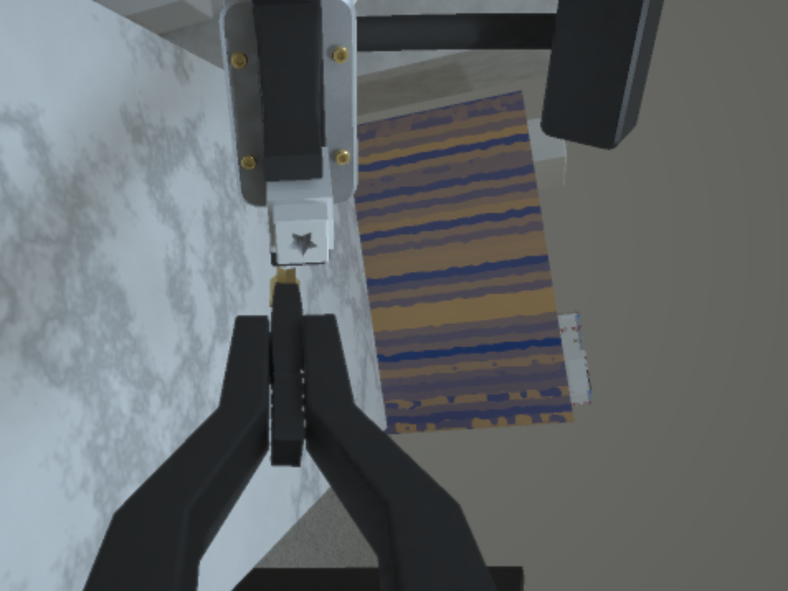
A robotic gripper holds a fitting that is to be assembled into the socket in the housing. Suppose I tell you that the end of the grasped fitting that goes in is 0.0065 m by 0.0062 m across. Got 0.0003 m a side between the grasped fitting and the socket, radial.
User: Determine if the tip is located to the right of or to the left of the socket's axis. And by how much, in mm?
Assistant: Left, 4 mm
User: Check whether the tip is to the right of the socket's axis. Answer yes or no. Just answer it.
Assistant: No
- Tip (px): (285, 276)
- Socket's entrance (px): (302, 243)
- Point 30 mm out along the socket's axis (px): (306, 339)
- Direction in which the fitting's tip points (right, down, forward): [-0.03, -0.63, 0.77]
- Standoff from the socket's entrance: 11 mm
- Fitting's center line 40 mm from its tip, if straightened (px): (287, 428)
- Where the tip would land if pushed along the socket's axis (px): (284, 242)
